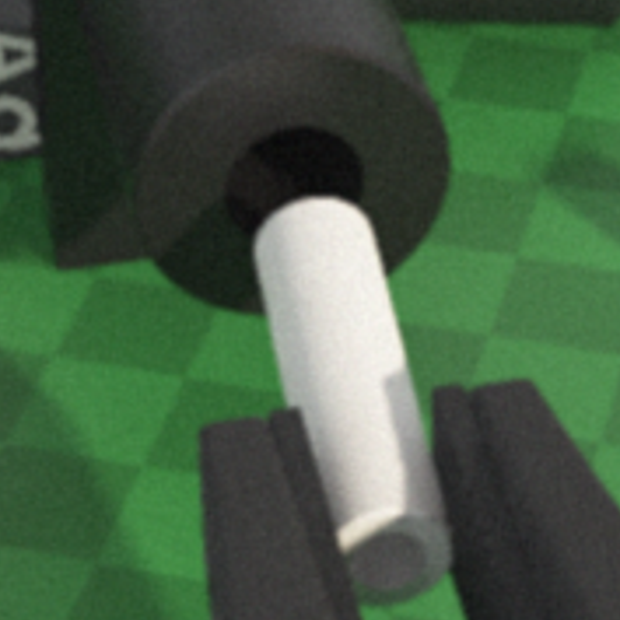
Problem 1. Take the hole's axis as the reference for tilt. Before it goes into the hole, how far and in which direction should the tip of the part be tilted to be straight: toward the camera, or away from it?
2.7° away from the camera
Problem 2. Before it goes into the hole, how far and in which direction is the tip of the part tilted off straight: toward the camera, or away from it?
2.7° toward the camera
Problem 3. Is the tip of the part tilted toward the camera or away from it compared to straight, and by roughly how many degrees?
Toward the camera, 2.7°
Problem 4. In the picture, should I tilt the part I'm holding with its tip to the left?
Yes
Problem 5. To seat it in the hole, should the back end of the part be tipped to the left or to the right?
right
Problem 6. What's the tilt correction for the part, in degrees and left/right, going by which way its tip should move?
3.7° left
